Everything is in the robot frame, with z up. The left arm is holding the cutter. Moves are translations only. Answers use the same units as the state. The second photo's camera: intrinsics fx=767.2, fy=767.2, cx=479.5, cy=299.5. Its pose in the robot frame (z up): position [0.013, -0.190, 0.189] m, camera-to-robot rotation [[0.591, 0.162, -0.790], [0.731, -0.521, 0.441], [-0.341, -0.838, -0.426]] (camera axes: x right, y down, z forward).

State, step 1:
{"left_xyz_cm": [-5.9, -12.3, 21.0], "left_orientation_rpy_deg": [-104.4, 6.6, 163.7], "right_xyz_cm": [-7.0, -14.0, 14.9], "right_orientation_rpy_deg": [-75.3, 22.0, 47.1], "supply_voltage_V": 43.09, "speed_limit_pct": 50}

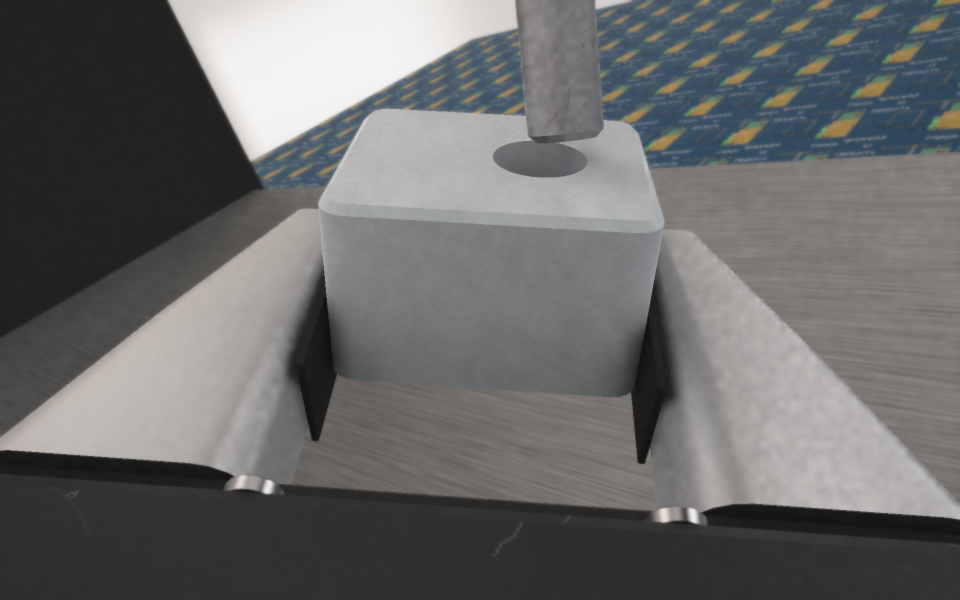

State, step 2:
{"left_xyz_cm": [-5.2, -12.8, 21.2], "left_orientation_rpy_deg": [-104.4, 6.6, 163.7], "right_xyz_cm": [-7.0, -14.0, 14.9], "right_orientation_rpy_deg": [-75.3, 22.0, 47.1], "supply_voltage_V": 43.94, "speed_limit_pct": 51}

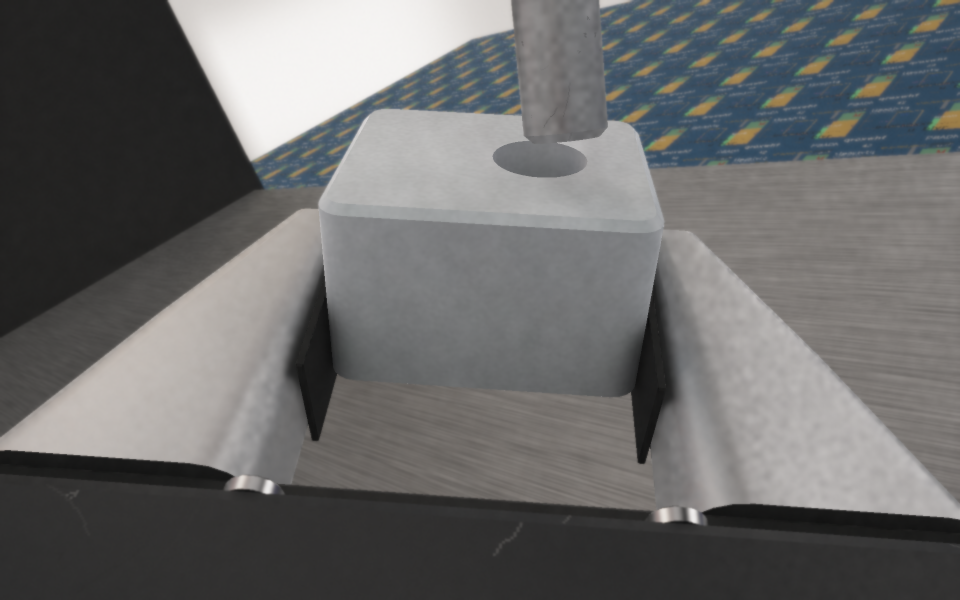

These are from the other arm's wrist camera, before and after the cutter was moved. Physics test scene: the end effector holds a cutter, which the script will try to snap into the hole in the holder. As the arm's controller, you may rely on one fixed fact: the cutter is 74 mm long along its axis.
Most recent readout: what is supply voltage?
43.94 V
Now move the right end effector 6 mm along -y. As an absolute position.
[-7.0, -14.6, 14.9]
